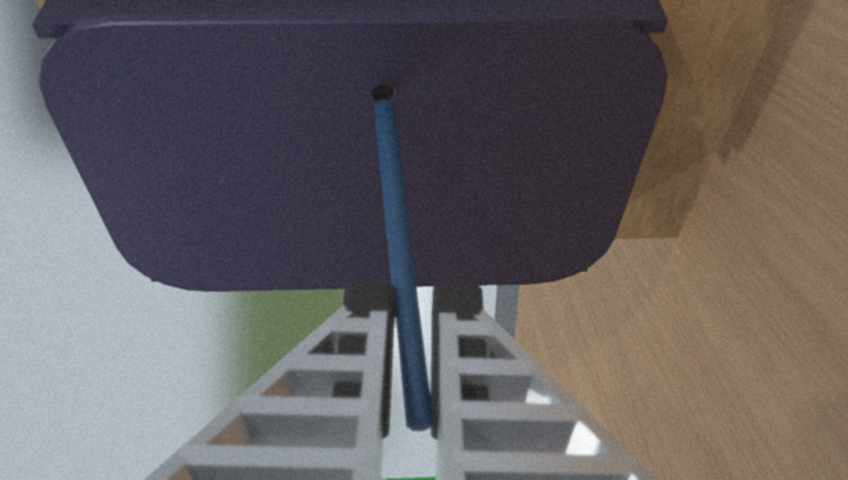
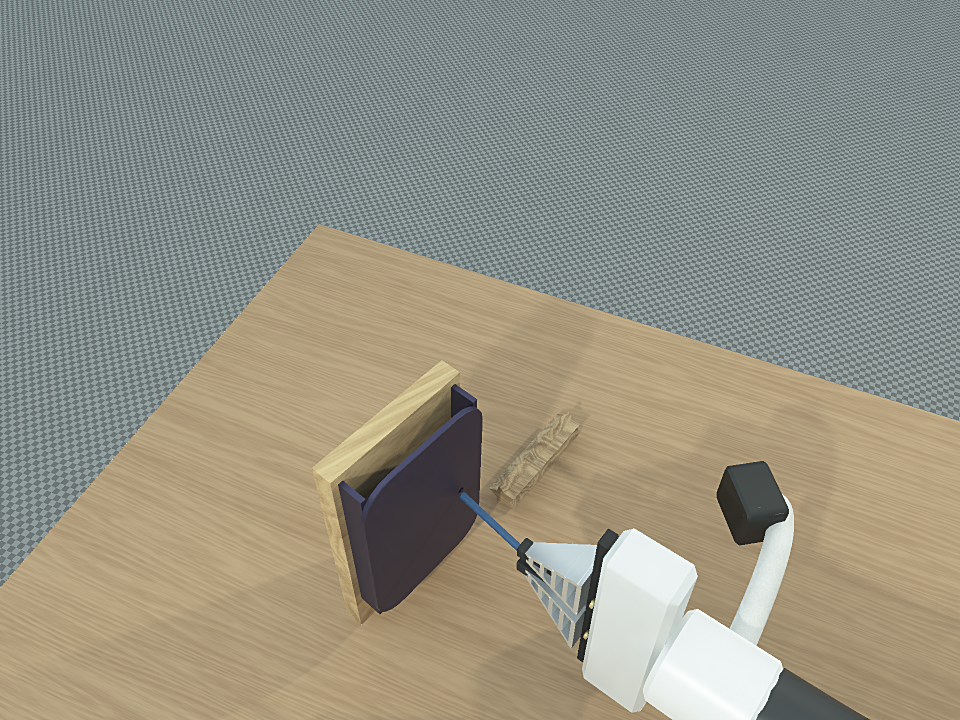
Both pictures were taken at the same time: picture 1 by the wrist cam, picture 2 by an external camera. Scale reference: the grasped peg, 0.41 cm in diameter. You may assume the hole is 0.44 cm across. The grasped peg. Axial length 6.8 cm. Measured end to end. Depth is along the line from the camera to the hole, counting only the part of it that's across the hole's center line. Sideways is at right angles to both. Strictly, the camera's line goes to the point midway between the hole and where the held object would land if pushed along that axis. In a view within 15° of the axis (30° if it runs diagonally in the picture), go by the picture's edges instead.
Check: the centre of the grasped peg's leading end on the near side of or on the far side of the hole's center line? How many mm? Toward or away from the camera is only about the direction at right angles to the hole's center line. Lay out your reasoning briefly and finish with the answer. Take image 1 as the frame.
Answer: Image 1: leading end at (384, 105), hole at (383, 94)
Image 2: leading end at (461, 494), hole at (460, 490)
Let g be the gap along the axis, d the offset away from image 1's camera, and s the offset to the right in image 1
s ≈ 0.1 mm
In image 1 it looks 2.3 mm out along the axis: 0.62 g + 0.79 d = 2.3
In image 2 it looks 1.5 mm out along the axis: 0.94 g - 0.15 d + 0.31 s = 1.5
Solving: g = 1.8 mm, d = 1.5 mm
Answer: far side, 1.5 mm
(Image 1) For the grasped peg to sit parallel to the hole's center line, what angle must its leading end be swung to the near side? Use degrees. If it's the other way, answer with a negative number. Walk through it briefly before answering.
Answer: If it were straight, the grasped peg would be seen about 39° from end-on
It's seen about 43° from end-on
Its tail end leans 43 - 39 = 4° to the far side, so its leading end points to the near side
Answer: -4
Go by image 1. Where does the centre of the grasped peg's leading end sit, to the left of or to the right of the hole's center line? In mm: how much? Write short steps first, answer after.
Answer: Leading end at (384, 105), hole at (383, 94)
Gap along the axis ≈ 1.8 mm
Pushed straight in, it lands at (384, 100)
Its miss has a component of 0.7 px right
Scale that way ≈ 4.89 px/mm
Offset = 0.7 / 4.89 = 0.1 mm
Answer: right, 0.1 mm
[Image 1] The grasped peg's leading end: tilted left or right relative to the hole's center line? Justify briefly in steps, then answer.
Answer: Leading end at (384, 105)
50 mm back along its center line: (408, 317)
If it were straight, that would be at (386, 308)
The difference has a component of 21.8 px right
At about 6.27 px/mm, that's 21.8 / 6.27 = 3.5 mm
Its tail end leans asin(3.5 / 50) = 4° that way, so its leading end points left
Answer: left
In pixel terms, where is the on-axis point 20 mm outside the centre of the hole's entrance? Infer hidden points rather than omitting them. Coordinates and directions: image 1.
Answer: (384, 162)
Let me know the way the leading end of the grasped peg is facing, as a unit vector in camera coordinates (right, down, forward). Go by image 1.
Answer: [-0.11, -0.80, 0.59]
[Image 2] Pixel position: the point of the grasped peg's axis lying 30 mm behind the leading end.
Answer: (501, 531)
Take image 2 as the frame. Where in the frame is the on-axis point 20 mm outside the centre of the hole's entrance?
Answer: (488, 512)
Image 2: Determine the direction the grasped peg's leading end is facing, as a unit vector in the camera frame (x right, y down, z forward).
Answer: [-0.71, -0.58, 0.39]
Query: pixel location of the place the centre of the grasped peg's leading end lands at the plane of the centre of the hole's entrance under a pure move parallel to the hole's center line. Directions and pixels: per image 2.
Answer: (459, 492)
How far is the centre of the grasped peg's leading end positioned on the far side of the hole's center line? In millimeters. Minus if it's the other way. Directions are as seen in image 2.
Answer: -0.5
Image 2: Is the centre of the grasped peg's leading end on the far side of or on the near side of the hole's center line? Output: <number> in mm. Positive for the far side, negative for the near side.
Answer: -0.5
